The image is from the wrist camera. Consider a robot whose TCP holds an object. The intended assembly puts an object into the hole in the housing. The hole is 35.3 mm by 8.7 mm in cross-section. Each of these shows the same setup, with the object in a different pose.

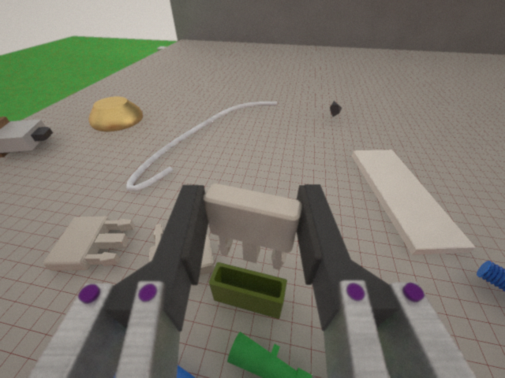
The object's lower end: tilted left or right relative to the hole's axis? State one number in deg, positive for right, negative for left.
0
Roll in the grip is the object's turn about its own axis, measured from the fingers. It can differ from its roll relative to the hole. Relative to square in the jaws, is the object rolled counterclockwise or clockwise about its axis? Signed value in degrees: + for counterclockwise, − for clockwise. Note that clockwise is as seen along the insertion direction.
-17
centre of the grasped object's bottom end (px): (251, 255)
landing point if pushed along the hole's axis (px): (251, 266)
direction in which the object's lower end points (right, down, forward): [0.00, 0.73, 0.69]

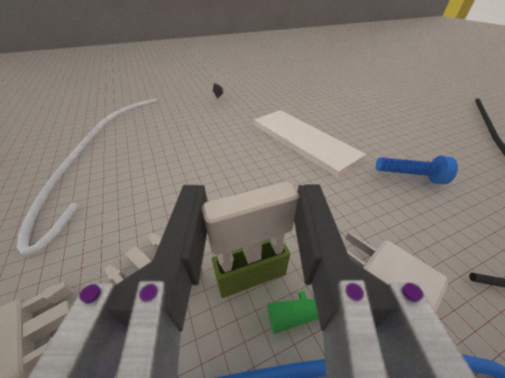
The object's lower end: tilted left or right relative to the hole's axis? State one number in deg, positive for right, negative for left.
0
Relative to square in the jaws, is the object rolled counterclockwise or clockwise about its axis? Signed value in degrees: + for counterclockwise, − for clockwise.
20
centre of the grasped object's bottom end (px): (251, 255)
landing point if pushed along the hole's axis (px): (251, 255)
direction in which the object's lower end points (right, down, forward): [0.00, 0.73, 0.69]

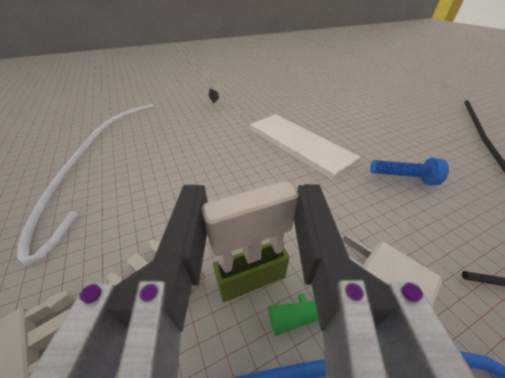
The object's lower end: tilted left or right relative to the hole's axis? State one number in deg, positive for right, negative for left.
0
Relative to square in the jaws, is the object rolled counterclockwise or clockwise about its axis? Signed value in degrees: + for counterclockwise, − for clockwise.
22
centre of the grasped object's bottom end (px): (251, 255)
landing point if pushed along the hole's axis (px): (251, 260)
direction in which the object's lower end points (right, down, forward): [0.00, 0.73, 0.69]

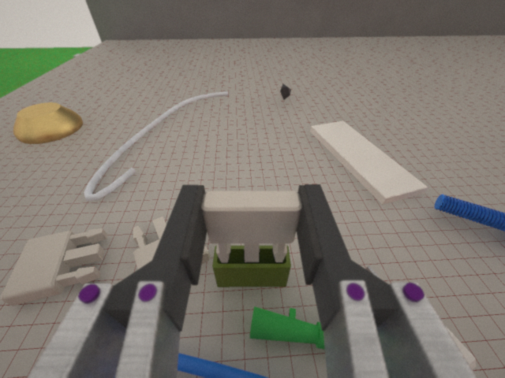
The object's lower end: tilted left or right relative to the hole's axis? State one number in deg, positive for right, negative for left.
0
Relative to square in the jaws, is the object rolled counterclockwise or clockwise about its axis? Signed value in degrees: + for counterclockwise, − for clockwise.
0
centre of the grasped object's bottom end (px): (251, 255)
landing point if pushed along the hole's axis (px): (251, 256)
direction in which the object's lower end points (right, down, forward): [0.00, 0.73, 0.69]

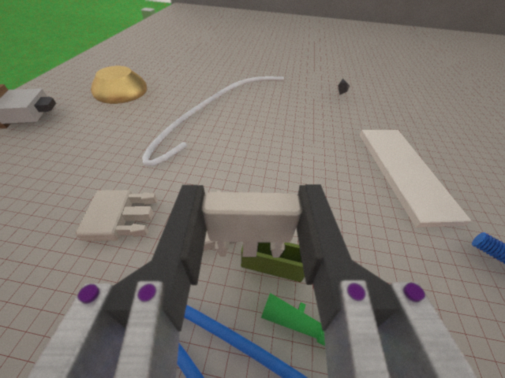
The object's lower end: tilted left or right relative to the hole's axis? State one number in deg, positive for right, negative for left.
0
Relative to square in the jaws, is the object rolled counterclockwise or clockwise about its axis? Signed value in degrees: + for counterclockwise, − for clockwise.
0
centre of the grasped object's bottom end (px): (249, 250)
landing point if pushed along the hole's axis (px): (248, 257)
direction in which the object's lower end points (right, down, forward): [-0.04, 0.65, 0.76]

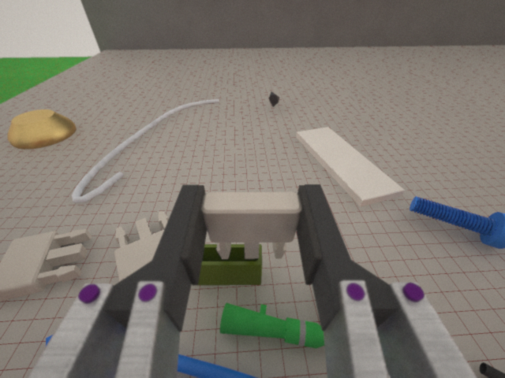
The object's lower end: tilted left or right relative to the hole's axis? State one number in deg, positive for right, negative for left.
1
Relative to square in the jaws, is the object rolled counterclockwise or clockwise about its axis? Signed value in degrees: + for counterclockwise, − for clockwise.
0
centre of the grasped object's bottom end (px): (251, 251)
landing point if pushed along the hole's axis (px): (251, 255)
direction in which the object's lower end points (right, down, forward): [0.00, 0.68, 0.74]

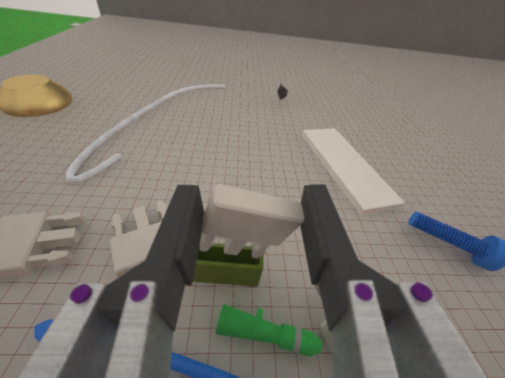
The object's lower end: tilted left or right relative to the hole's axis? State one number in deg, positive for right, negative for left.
-16
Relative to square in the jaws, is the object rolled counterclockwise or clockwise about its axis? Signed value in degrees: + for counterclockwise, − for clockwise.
1
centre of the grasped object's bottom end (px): (230, 247)
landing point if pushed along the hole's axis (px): (230, 252)
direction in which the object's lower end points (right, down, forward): [-0.37, 0.60, 0.71]

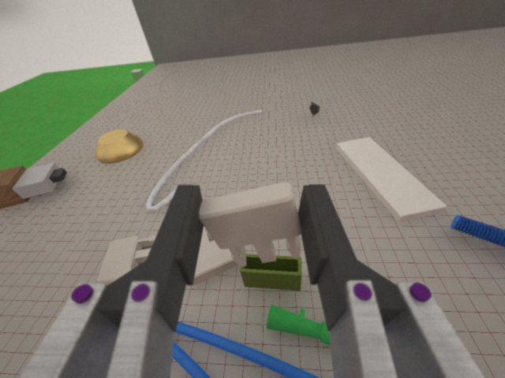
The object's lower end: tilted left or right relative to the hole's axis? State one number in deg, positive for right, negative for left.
10
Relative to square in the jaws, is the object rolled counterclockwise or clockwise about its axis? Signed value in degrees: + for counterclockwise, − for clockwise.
0
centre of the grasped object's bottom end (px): (268, 255)
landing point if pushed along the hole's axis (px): (272, 284)
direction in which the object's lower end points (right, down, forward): [0.29, 0.71, 0.64]
